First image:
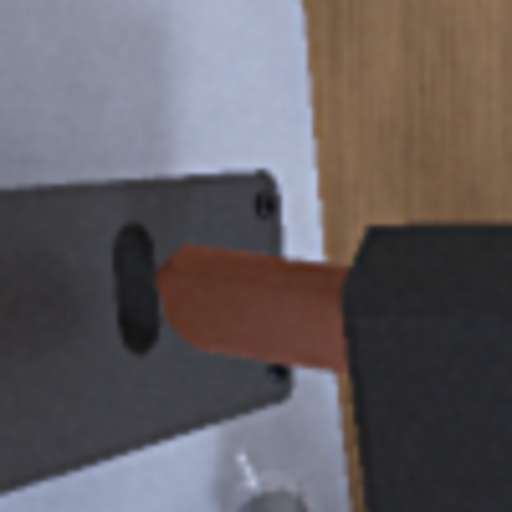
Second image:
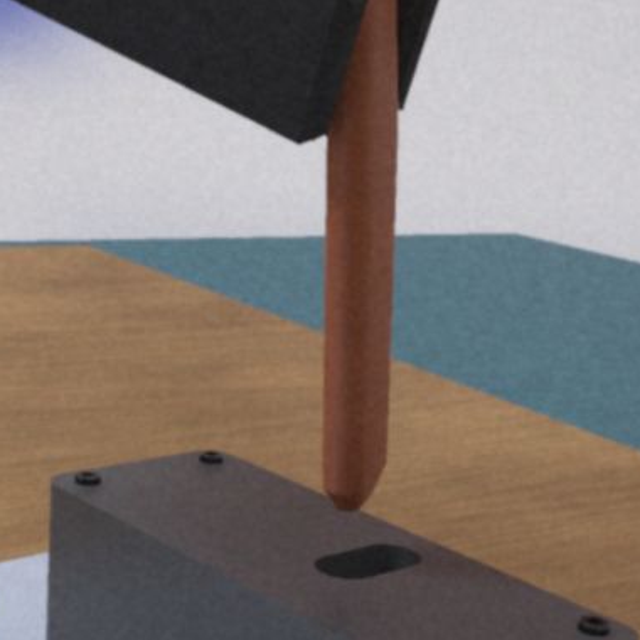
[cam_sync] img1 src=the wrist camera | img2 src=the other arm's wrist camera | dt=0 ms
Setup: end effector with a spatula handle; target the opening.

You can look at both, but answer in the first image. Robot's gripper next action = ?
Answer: Tilt the spatula handle's back end 8 degrees up in the image and 2 degrees toward the camera, pivoting on its leading end. Twist it 27 degrees clockwise, as seen from its back end. Shift the spatula handle 0.0037 m away from the camera. Then guide it straight in.
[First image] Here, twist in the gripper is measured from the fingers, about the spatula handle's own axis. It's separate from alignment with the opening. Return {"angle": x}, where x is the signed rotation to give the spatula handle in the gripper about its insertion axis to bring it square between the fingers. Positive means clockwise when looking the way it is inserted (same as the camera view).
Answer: {"angle": 10}
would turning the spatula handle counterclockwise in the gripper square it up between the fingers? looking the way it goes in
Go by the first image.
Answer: no
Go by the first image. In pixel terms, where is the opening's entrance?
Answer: [136, 288]
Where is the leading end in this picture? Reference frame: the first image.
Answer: [169, 293]
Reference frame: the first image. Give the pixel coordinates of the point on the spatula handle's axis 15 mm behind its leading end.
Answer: [266, 308]
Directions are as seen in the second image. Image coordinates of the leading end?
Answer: [354, 498]
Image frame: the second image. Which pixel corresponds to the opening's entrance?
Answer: [368, 561]
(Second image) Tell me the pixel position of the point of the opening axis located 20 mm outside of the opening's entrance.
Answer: [384, 428]
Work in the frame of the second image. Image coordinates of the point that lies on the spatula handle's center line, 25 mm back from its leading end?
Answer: [358, 332]
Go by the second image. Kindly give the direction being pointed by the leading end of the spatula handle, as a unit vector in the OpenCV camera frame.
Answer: [0.01, 0.89, 0.45]
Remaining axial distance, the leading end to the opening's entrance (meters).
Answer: 0.0085 m
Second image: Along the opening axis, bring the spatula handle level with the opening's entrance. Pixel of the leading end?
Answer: [348, 553]
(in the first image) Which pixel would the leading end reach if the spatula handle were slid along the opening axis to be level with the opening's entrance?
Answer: [119, 294]
